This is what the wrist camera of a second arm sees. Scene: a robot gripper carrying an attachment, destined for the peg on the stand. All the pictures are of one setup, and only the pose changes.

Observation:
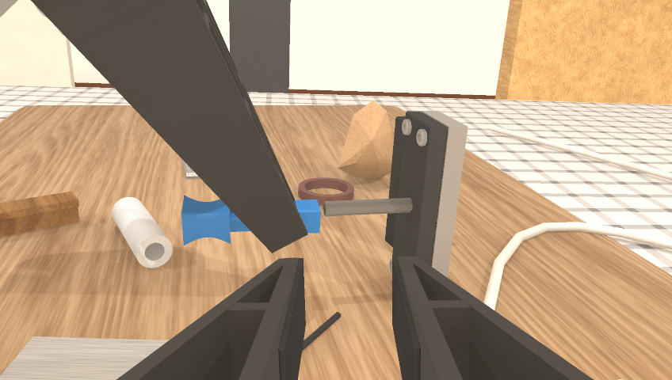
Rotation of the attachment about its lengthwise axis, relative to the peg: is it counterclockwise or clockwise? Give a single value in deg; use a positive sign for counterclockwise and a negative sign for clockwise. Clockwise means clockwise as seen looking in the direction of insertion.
-6

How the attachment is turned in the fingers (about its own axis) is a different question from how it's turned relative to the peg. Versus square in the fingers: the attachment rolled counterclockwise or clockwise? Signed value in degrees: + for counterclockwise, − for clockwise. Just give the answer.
0

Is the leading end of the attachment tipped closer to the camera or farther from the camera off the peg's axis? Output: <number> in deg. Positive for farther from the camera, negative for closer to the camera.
-3

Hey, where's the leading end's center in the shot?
[318, 216]

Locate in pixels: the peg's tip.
[324, 208]

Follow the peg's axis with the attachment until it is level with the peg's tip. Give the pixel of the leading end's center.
[324, 215]

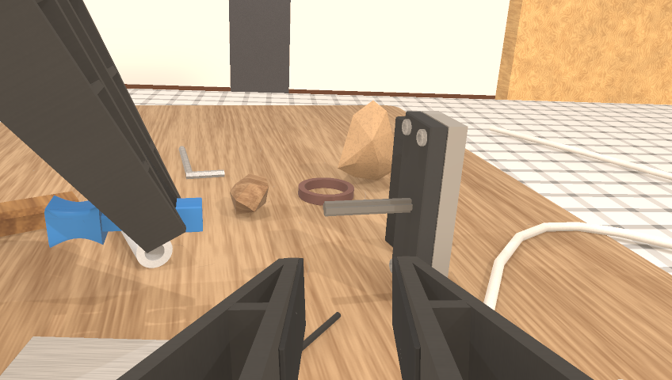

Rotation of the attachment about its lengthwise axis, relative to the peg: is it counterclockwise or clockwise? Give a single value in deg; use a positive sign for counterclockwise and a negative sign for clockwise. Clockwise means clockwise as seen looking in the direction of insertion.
0

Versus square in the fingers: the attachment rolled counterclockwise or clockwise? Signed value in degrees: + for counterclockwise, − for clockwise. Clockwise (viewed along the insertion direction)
0

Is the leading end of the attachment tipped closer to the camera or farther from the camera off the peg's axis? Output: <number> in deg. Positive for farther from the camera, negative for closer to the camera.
0

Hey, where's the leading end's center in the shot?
[202, 214]

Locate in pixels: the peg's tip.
[324, 208]

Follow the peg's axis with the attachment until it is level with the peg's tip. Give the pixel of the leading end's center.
[324, 208]

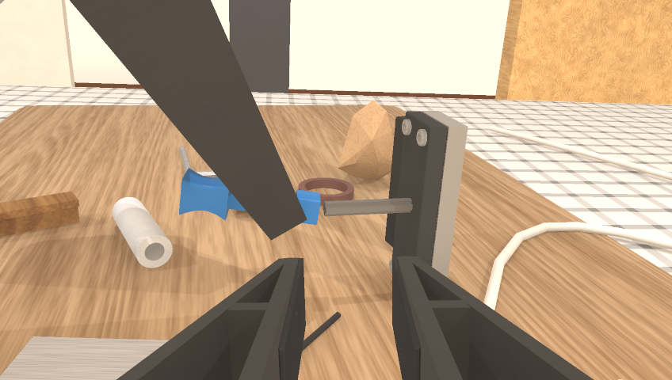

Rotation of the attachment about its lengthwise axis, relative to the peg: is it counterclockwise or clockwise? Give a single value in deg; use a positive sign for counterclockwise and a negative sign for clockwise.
0

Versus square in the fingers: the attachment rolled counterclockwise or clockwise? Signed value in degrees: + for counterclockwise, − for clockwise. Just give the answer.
-1

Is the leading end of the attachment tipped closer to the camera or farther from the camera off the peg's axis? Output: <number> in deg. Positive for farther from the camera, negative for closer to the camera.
-6

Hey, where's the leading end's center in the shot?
[318, 208]

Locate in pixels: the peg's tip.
[324, 208]

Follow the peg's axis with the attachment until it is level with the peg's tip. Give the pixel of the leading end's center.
[325, 208]

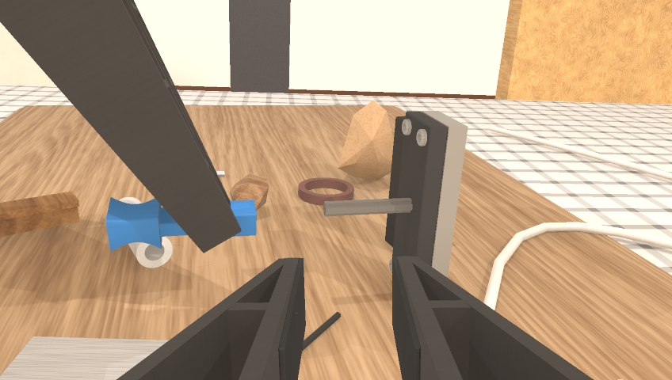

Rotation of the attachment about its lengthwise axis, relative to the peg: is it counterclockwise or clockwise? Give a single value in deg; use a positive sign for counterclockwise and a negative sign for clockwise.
-13

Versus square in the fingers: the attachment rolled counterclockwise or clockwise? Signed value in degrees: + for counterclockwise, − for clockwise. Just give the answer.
-22

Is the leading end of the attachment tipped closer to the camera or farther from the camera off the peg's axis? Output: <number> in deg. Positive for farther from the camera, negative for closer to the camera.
0

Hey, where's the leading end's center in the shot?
[255, 217]

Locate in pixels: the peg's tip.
[324, 208]

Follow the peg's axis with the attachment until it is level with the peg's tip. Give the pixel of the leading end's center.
[325, 214]

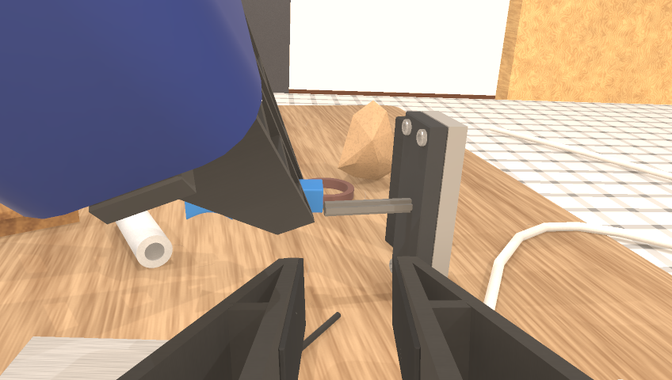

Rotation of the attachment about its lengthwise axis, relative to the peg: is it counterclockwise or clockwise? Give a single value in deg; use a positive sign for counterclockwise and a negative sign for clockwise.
-5

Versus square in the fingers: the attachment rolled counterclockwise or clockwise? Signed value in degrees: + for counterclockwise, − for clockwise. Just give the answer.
33

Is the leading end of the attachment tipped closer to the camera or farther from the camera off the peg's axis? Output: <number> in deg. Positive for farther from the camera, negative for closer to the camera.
-9

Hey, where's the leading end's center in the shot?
[322, 195]

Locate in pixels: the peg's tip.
[324, 208]

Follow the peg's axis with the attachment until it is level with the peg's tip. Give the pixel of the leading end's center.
[325, 195]

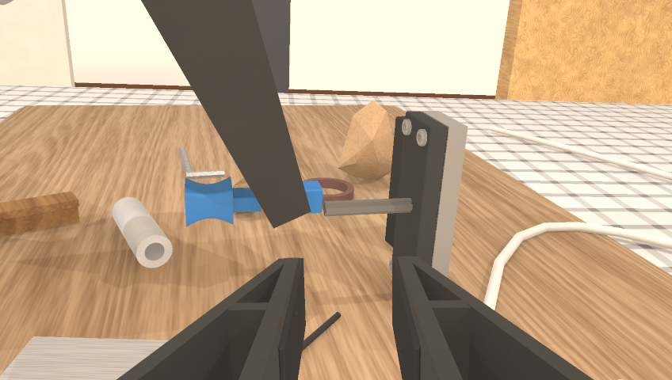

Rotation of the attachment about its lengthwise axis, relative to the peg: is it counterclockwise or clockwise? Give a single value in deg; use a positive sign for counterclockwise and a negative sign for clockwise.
-2

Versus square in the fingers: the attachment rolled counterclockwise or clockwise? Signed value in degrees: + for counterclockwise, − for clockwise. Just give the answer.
-8

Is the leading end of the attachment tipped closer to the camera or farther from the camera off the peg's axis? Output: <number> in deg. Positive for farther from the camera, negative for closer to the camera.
0

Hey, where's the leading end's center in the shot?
[319, 196]

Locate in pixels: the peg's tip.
[324, 208]

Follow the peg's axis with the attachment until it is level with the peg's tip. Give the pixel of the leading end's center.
[323, 196]
